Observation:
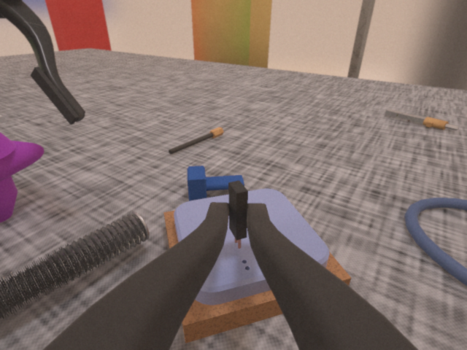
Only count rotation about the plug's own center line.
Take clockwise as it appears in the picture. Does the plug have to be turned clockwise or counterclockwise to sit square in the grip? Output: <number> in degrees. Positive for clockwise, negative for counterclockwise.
23
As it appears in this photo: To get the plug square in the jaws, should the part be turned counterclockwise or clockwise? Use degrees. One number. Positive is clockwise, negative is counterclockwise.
23
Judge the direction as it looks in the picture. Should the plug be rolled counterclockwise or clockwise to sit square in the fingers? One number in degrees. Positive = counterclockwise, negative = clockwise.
-23
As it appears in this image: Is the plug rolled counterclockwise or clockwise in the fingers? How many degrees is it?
counterclockwise, 23°
